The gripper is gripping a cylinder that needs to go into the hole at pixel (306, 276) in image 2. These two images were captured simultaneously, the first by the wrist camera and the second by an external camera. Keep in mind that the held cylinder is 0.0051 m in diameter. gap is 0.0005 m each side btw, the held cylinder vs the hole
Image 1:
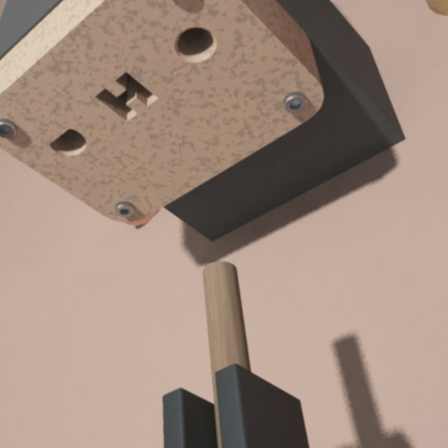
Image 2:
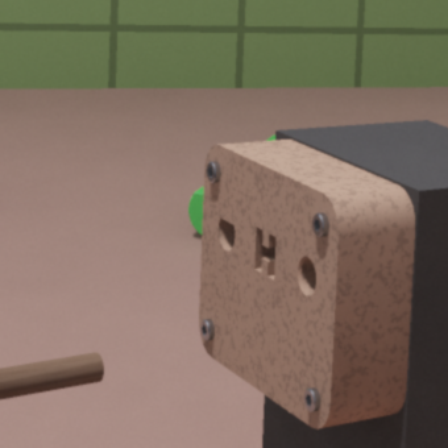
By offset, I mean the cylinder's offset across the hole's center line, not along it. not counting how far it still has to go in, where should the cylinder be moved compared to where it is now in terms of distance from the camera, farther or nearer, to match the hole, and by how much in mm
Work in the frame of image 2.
nearer, 13.1 mm

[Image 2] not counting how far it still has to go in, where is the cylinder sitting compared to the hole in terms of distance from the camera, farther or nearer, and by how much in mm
farther, 13.1 mm

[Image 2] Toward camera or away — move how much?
13.1 mm toward the camera.

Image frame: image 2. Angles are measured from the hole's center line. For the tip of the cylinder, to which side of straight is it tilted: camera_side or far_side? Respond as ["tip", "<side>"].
["tip", "far_side"]

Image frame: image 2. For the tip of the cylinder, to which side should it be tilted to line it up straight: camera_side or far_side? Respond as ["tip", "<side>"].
["tip", "camera_side"]

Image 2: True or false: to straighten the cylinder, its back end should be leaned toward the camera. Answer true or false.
false

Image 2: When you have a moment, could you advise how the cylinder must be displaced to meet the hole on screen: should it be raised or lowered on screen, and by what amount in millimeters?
Raised, 10.5 mm
